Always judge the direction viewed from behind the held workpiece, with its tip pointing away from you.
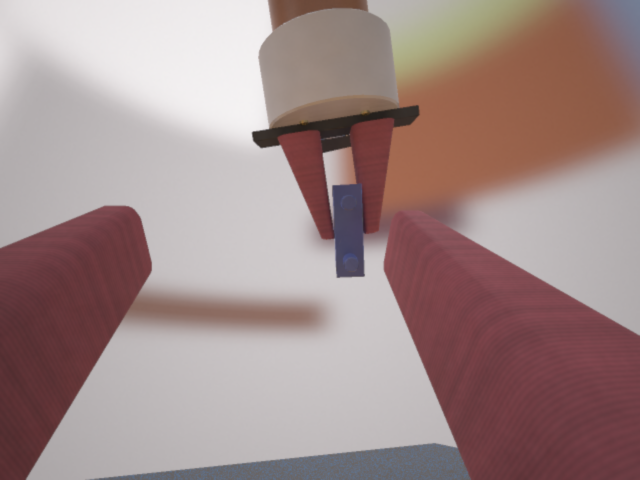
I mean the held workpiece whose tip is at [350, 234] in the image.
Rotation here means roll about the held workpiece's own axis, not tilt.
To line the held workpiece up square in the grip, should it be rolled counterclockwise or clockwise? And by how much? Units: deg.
5° clockwise
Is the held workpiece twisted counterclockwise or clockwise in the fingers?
counterclockwise
